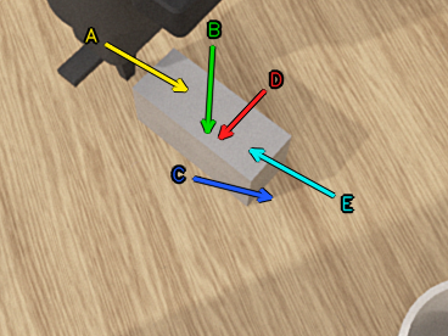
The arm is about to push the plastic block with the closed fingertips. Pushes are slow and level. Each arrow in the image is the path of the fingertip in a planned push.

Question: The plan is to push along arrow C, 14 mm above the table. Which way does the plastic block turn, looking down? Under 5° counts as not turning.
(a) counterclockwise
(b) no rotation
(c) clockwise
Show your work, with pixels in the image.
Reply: The push goes from (194, 178) to (269, 197).
In the image, it goes mostly right.
The center of mass is at (210, 127). Projected to the push's height, it's at (210, 132).
The push's line passes below the center of mass.
Pushing right, below the center of mass, turns it counterclockwise.
Answer: a
